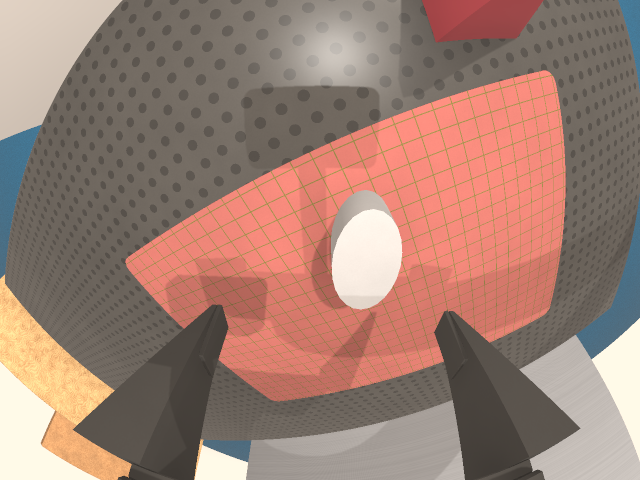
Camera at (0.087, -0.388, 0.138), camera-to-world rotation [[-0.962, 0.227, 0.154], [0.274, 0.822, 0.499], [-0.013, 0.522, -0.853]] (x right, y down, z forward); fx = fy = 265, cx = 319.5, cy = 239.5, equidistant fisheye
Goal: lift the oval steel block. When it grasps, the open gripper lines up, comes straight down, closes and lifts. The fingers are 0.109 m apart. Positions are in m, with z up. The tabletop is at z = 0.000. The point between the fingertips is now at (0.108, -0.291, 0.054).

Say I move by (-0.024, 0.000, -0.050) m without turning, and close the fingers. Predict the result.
It's held firmly, and lifts cleanly.

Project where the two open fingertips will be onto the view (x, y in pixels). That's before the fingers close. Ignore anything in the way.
(282, 250) and (447, 256)

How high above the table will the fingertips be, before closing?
0.004 m

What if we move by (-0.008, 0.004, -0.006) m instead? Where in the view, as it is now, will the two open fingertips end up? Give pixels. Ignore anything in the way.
(245, 311) and (448, 314)

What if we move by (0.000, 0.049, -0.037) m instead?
(272, 323) and (422, 325)
